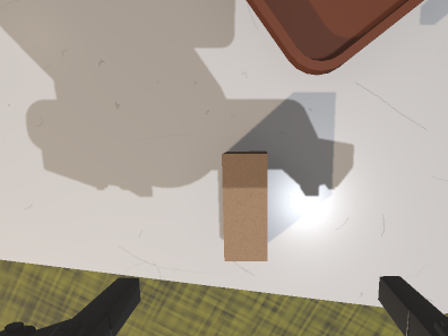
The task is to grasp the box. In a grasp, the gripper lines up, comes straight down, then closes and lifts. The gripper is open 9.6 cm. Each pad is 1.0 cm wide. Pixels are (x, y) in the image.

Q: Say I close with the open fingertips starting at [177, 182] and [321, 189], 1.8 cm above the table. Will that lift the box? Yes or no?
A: Yes
